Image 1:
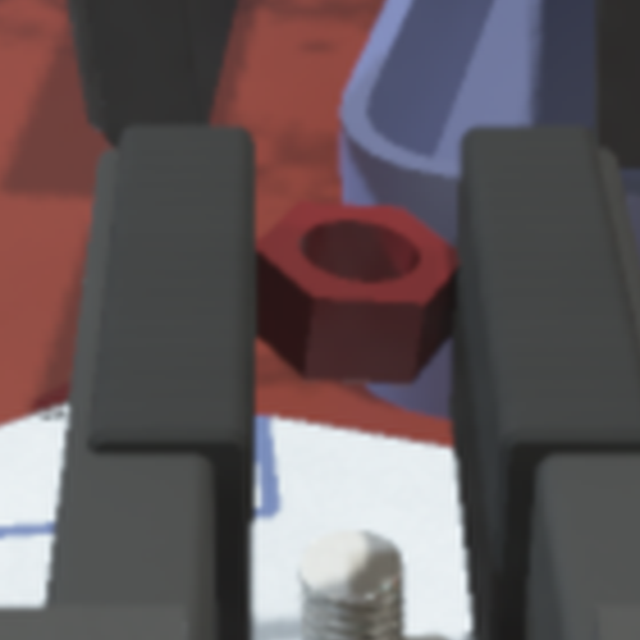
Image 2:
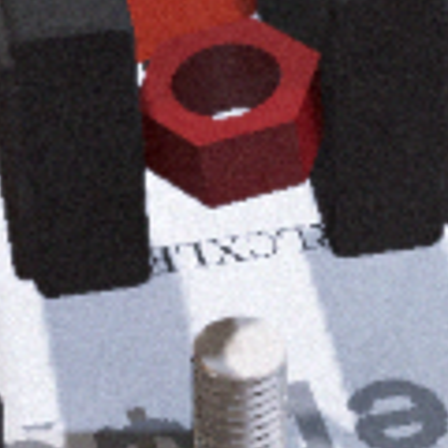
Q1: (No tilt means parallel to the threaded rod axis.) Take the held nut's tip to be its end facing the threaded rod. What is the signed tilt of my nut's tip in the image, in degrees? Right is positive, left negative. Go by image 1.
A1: -8°

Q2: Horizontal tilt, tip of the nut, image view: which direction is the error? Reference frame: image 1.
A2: Left

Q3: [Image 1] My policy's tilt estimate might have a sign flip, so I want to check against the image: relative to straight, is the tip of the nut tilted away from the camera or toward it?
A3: The tip is tilted toward the camera.
